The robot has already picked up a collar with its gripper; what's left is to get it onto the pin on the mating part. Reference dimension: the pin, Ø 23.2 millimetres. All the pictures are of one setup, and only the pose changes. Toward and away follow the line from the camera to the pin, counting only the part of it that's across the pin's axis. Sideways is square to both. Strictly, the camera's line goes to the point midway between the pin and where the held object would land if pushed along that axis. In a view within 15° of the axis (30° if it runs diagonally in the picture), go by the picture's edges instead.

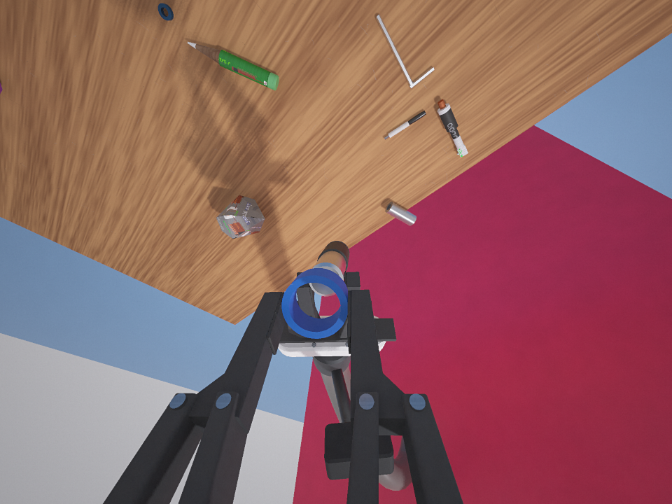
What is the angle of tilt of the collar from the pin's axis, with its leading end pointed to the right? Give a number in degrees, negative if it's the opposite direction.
0.0
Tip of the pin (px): [325, 280]
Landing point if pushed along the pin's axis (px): [325, 280]

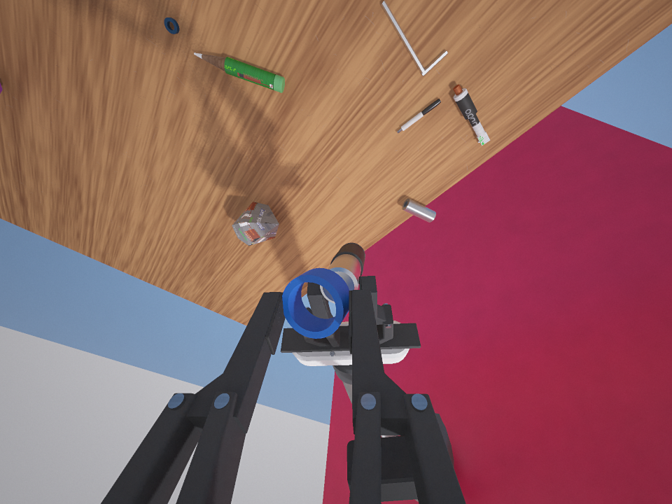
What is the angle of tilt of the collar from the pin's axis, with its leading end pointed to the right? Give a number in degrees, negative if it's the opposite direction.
8.6
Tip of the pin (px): [338, 287]
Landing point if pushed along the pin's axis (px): [327, 287]

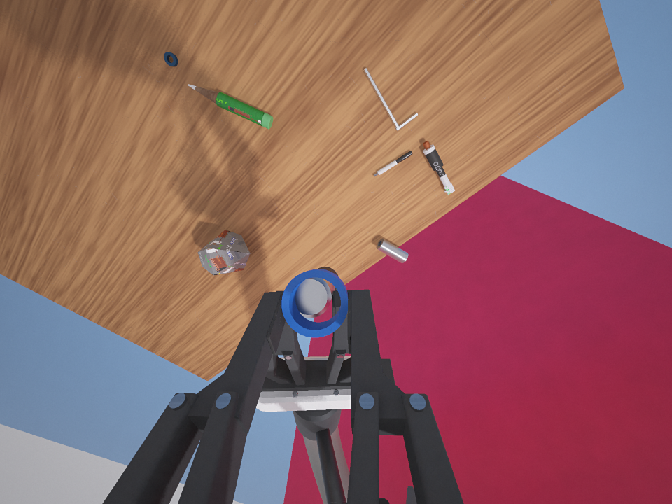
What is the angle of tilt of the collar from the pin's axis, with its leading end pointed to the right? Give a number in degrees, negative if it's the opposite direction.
0.0
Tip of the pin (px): [309, 297]
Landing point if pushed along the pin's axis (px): [318, 298]

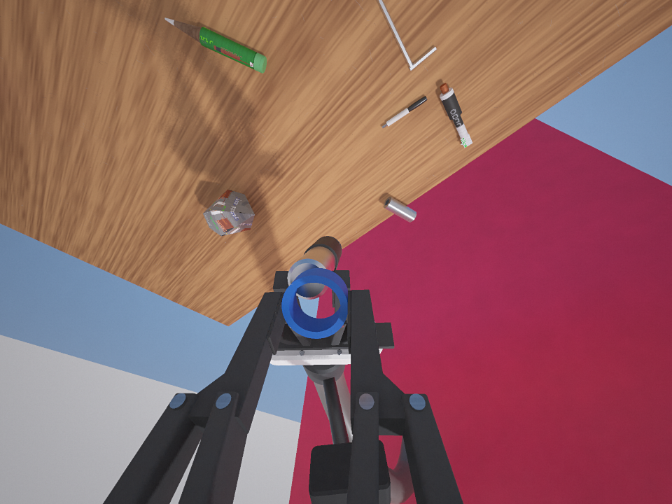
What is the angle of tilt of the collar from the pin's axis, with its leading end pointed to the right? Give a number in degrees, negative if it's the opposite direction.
0.0
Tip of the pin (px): [307, 280]
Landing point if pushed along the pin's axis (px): [319, 295]

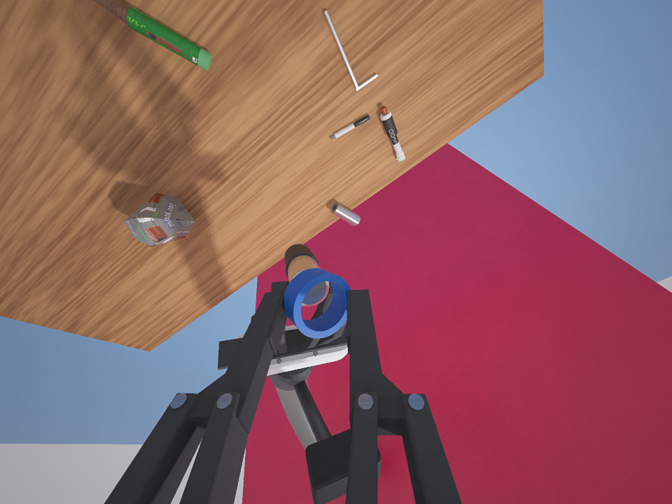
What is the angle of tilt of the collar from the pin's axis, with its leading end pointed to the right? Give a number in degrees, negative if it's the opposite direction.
-16.7
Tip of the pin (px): [310, 288]
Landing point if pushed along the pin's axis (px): [309, 289]
